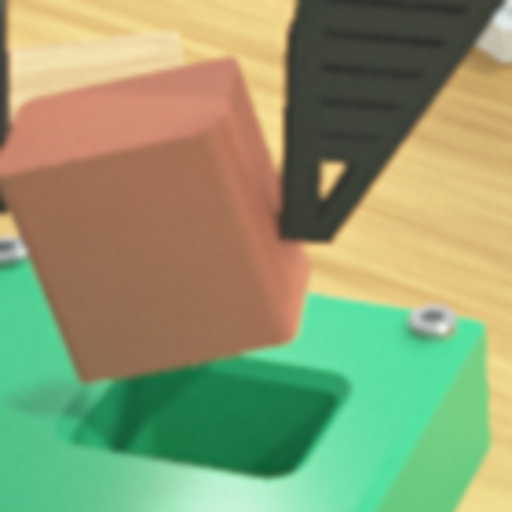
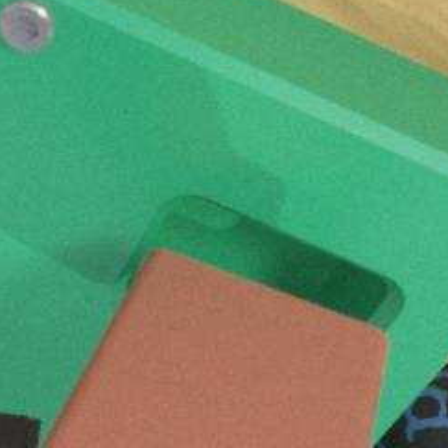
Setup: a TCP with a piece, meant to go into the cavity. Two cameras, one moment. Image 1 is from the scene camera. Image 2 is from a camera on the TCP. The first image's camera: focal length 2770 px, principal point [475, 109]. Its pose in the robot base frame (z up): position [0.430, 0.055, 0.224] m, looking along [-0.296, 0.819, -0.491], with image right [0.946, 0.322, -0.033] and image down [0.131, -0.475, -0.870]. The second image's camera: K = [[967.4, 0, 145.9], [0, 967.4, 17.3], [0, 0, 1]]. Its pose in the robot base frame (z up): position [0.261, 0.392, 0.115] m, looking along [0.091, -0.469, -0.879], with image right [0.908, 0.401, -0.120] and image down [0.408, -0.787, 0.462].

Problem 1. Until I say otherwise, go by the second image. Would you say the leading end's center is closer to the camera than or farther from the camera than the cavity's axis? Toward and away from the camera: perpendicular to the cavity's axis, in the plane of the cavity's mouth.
closer

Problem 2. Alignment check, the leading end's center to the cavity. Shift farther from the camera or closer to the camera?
farther

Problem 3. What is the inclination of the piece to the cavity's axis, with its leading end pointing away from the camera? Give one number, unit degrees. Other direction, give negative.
2

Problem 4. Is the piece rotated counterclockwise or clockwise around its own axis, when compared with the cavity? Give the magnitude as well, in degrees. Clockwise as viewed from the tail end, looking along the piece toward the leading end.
counterclockwise, 15°

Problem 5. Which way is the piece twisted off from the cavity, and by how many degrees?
Counterclockwise, 15°
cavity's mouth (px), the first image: [204, 407]
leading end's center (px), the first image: [196, 322]
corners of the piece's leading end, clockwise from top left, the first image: [102, 302], [313, 260], [296, 344], [74, 387]
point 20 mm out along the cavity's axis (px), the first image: [191, 273]
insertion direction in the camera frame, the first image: [0.03, 0.87, 0.49]
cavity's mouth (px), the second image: [253, 300]
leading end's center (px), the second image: [251, 345]
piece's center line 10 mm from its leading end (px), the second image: [228, 410]
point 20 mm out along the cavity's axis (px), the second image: [249, 432]
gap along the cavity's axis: 10.6 mm
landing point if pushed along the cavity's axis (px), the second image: [253, 281]
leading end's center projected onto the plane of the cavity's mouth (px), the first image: [203, 392]

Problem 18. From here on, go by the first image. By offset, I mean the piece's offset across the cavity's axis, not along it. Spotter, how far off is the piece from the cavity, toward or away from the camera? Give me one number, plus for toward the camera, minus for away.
-3.2 mm

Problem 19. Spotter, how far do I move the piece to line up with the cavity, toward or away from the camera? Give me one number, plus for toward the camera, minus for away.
+3.2 mm

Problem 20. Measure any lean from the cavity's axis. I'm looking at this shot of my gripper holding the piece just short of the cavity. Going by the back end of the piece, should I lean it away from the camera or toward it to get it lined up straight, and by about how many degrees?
Toward the camera, 3°

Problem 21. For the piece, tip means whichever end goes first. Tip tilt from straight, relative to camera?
3° toward the camera.

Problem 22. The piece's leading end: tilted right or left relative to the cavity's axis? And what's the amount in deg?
right, 13°

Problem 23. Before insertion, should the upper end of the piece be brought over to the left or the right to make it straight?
right
